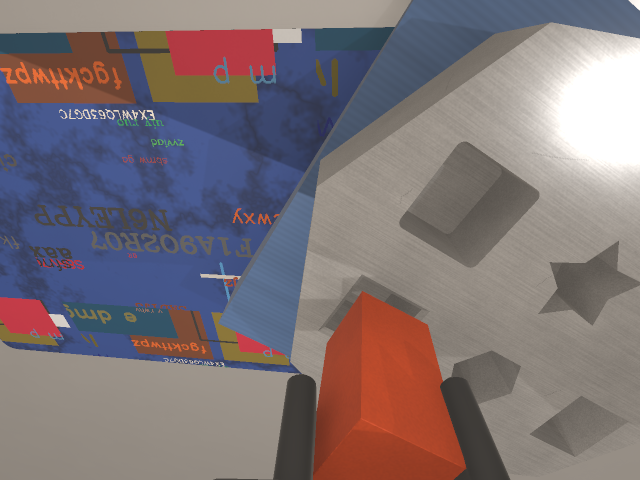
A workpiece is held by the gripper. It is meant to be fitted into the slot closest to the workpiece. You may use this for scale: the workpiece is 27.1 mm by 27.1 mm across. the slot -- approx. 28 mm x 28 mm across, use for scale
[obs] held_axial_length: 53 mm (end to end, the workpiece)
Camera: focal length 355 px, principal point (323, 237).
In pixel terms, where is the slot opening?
(372, 321)

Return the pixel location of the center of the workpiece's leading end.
(375, 333)

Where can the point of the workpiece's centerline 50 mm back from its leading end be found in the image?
(381, 464)

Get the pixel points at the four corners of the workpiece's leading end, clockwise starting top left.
(362, 290), (427, 324), (387, 373), (326, 342)

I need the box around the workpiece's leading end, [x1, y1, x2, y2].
[326, 290, 427, 373]

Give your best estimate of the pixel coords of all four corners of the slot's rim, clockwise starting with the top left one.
(363, 280), (422, 312), (381, 357), (324, 329)

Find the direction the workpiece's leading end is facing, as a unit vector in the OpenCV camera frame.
[0.11, -0.38, 0.92]

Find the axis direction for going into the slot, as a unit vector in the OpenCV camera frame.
[0.03, -0.43, 0.90]

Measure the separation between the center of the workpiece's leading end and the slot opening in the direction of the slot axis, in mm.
10.0 mm

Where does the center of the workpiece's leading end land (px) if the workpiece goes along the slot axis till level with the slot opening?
(373, 316)

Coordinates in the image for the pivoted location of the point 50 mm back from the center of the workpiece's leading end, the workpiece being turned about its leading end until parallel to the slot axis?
(397, 472)

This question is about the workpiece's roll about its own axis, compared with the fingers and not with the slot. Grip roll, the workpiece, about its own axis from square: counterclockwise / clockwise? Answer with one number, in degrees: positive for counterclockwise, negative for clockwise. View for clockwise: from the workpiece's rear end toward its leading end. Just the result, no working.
-28

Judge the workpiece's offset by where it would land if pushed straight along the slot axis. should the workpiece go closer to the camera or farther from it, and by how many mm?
farther from the camera, 2.3 mm

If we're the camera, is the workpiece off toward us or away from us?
toward us

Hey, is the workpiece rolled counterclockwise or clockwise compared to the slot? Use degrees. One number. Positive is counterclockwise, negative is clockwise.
4

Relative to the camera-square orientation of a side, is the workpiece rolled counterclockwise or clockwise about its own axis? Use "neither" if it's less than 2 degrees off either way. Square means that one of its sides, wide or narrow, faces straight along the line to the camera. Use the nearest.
clockwise

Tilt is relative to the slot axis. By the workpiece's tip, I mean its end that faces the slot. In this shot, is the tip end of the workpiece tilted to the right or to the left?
It's tilted to the right.

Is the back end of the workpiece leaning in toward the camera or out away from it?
toward

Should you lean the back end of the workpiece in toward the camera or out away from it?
away
